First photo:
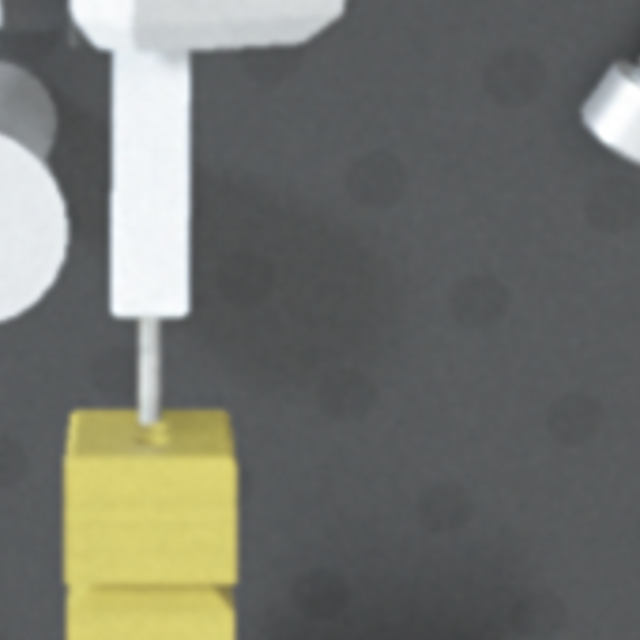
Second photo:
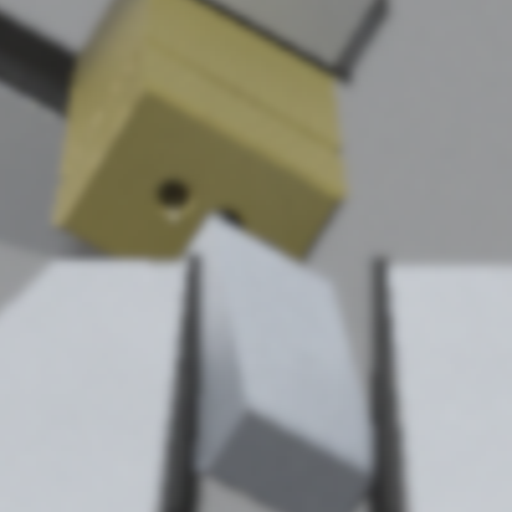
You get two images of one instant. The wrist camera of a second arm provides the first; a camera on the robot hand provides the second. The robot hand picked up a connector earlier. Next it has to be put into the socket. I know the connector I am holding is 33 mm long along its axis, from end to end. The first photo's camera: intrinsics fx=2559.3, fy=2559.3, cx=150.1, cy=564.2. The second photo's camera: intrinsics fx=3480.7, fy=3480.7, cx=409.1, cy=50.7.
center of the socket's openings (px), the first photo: (150, 433)
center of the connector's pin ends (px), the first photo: (150, 418)
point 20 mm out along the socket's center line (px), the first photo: (150, 114)
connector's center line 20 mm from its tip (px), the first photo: (151, 102)
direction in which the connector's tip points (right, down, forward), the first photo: [0.00, 0.98, 0.20]
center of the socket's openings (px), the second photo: (200, 212)
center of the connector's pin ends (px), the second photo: (240, 236)
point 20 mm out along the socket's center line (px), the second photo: (198, 327)
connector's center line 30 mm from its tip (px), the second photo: (284, 447)
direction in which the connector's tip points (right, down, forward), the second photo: [-0.12, -0.30, 0.95]
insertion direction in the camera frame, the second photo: [-0.05, -0.26, 0.96]
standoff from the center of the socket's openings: 0.4 mm
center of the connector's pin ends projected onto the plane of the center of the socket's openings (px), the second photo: (240, 235)
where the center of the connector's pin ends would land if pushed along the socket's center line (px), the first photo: (150, 423)
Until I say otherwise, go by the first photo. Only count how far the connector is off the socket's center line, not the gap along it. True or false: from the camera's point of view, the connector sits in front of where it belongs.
False
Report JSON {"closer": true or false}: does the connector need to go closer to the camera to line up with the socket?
{"closer": true}
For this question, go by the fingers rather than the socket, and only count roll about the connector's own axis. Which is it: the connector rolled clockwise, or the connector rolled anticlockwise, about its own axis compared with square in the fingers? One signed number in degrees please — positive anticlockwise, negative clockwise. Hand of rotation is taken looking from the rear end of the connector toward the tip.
-32
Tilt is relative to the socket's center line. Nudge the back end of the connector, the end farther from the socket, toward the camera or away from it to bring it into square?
Toward the camera
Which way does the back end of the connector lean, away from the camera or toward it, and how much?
Away from the camera, 5 degrees.
